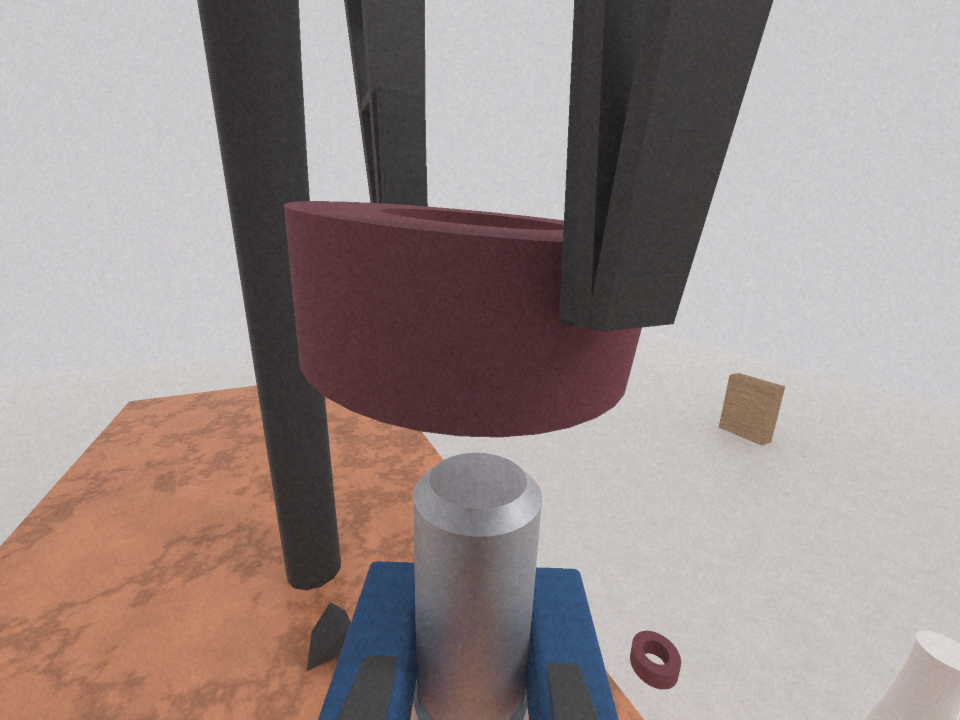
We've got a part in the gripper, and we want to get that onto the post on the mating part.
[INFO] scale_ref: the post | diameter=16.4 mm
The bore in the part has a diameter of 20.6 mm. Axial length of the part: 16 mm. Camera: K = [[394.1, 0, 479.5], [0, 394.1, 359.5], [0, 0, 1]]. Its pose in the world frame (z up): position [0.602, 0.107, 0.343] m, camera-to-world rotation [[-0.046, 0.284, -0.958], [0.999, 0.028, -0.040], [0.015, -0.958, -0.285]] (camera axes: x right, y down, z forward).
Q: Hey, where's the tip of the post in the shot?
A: (478, 477)
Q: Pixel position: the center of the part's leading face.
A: (467, 350)
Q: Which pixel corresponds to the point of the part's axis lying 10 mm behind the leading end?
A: (473, 269)
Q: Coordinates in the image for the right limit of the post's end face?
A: (526, 478)
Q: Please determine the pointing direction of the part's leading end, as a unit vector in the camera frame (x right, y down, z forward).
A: [-0.09, 0.92, 0.39]
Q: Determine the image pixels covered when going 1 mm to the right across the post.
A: 7.9
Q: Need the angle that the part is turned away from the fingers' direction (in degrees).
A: 11
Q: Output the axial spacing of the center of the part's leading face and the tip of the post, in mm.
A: 16
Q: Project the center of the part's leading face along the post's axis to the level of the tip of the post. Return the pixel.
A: (464, 461)
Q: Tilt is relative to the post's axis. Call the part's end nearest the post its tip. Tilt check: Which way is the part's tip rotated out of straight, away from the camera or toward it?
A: The tip is rotated 6° away from the camera.
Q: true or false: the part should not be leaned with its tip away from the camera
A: true
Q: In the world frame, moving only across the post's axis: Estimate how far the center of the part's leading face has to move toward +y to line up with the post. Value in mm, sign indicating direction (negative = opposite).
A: 2
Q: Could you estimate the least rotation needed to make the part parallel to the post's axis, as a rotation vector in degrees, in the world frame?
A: [4, -6, 0]
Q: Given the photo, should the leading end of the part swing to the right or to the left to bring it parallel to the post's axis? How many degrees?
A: 3 degrees right
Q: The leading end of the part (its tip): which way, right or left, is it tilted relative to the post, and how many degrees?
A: Left, 3°
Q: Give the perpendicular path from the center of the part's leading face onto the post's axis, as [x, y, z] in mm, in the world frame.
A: [3.6, 2.1, 0.0]
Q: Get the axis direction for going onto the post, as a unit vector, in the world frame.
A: [0.00, -0.02, -1.00]
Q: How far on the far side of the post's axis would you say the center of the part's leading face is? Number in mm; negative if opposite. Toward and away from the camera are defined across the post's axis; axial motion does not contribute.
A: 4
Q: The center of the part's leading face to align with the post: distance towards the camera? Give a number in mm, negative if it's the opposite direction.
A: 4
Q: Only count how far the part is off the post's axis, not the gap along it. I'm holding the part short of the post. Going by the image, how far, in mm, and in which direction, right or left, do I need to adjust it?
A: 2 mm, right
